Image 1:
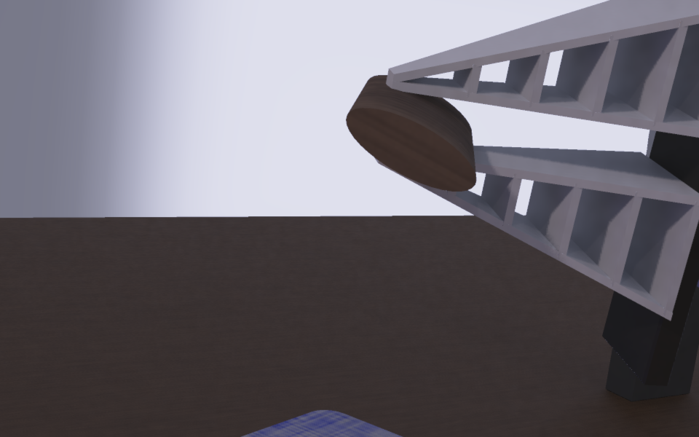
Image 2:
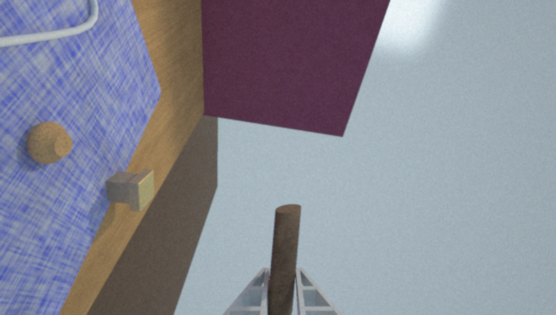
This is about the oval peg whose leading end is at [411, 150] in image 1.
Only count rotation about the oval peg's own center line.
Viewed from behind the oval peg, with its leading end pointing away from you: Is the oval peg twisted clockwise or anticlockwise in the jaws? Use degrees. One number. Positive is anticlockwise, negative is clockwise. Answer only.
+18.4
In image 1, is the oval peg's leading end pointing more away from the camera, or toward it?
toward
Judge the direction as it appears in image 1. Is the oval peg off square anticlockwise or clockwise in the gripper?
clockwise
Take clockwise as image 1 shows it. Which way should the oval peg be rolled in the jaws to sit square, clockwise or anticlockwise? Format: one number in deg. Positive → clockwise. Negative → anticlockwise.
-18.4
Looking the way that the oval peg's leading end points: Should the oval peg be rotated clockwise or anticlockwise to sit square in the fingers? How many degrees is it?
18.4° clockwise
